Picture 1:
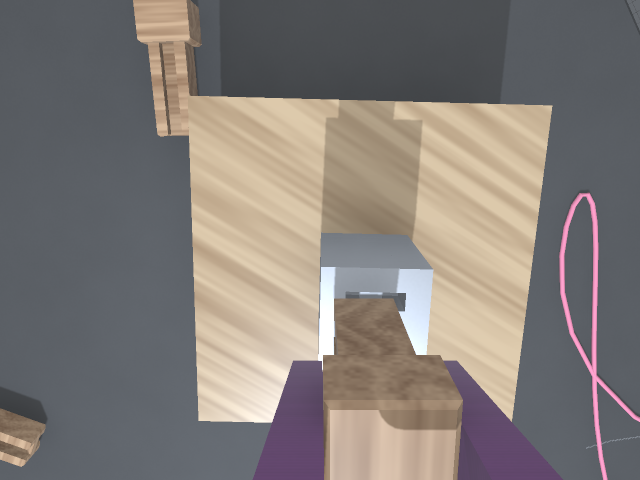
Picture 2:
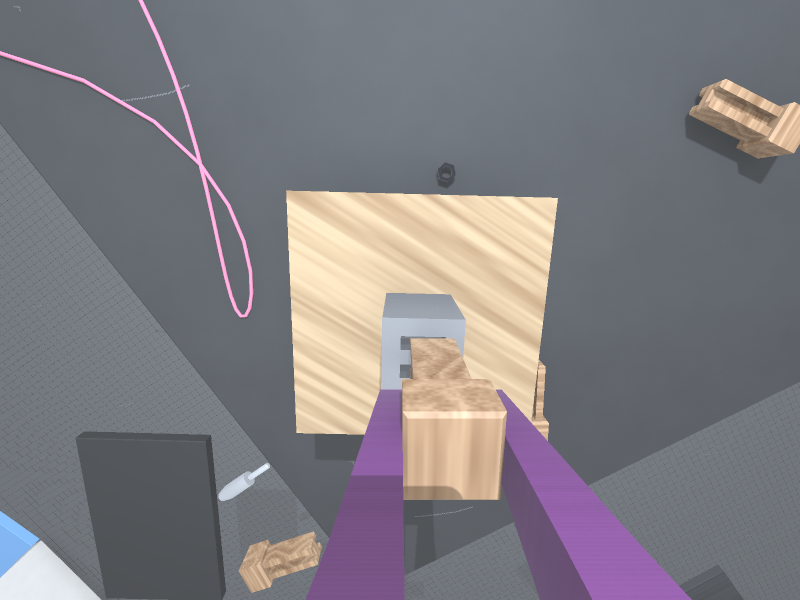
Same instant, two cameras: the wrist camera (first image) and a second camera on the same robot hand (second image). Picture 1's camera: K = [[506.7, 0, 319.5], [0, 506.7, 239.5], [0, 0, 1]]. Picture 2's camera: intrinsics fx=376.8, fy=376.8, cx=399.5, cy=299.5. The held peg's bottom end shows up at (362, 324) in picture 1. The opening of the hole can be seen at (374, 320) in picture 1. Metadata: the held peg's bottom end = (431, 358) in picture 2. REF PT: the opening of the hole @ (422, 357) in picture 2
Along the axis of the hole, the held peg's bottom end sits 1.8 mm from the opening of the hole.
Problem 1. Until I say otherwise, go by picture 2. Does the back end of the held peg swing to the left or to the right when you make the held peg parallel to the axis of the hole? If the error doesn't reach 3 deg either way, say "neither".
neither

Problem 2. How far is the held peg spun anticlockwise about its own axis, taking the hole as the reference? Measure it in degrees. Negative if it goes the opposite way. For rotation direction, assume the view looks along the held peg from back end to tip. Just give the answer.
1

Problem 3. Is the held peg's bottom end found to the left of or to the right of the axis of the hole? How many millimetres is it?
3.2 mm right
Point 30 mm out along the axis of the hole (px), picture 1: (389, 378)
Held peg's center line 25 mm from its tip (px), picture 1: (372, 372)
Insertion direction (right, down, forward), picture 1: [0.00, -0.23, 0.97]
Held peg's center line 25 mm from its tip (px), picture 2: (439, 392)
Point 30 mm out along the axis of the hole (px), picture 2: (428, 399)
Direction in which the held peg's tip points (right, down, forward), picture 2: [0.00, -0.23, 0.97]
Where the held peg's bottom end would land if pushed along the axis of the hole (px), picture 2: (431, 356)
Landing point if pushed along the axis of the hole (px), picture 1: (362, 322)
